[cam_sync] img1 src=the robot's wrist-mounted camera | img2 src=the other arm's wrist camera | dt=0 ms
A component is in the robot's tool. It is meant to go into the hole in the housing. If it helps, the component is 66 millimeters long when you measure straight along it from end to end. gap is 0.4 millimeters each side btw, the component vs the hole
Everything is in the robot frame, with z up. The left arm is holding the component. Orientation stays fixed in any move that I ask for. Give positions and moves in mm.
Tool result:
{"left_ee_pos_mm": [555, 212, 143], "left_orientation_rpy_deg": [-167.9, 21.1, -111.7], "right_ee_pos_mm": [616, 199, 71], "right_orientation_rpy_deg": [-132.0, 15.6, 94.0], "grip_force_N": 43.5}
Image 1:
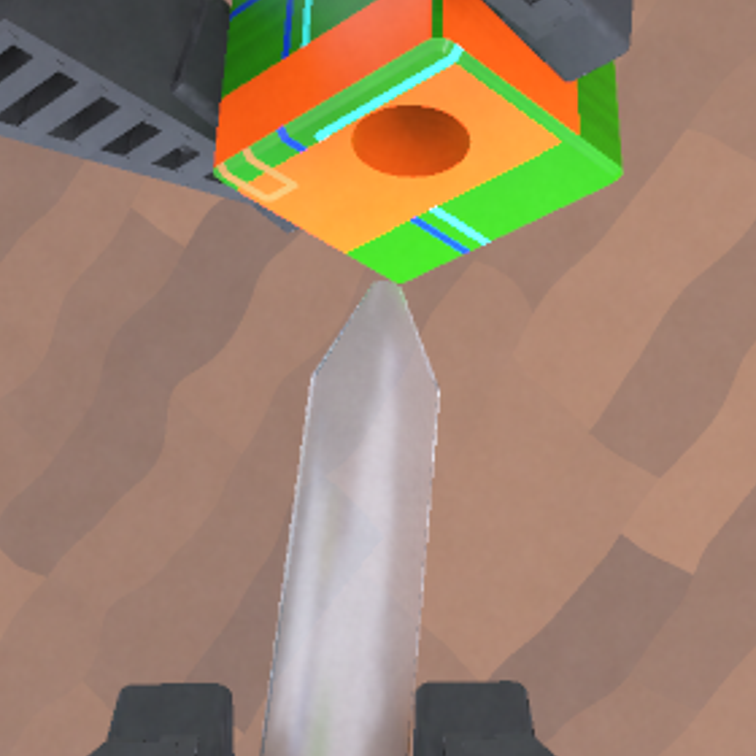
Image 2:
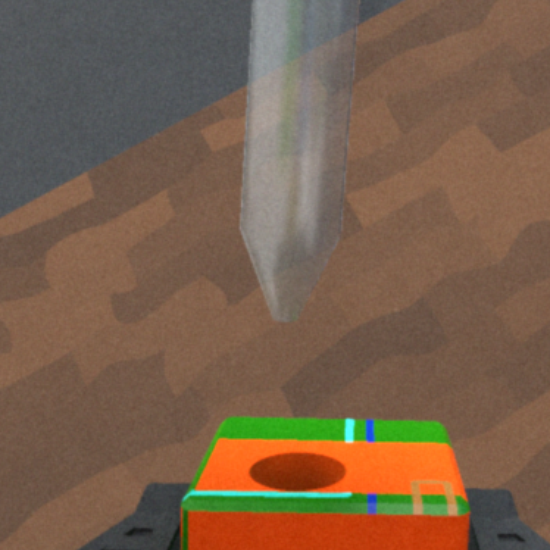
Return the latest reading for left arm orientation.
[-167.9, 21.1, -111.7]
